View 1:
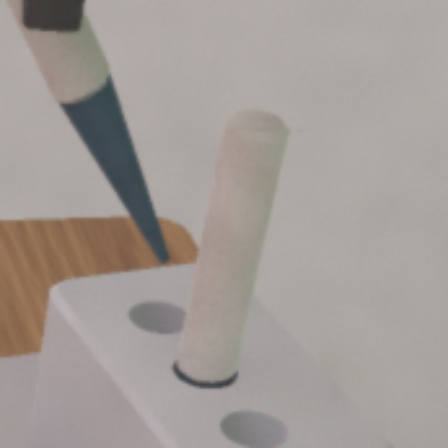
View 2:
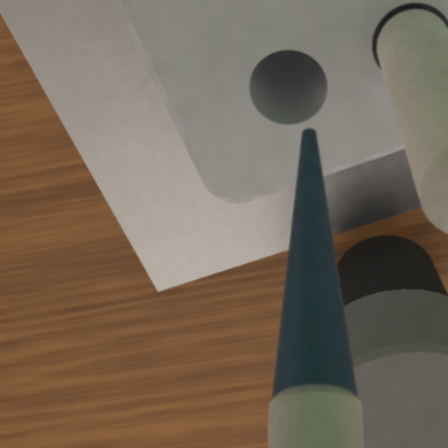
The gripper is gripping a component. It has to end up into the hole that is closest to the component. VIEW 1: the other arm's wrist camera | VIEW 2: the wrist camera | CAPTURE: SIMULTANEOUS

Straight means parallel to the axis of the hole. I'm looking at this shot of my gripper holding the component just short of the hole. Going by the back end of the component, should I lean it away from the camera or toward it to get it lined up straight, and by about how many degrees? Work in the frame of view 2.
Toward the camera, 31°
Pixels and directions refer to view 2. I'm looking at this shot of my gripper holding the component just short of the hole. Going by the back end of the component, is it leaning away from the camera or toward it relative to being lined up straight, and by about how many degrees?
Away from the camera, 31°
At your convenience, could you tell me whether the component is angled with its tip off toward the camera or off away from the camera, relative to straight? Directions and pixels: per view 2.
Toward
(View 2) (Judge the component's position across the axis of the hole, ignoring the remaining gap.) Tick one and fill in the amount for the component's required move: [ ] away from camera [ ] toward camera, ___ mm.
Toward camera, 1.3 mm
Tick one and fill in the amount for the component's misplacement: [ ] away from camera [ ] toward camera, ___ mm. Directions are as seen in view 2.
Away from camera, 1.3 mm
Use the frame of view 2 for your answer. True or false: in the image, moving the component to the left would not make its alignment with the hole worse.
True
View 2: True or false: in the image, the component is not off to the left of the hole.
True
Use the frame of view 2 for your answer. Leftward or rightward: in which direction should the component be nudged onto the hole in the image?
Leftward
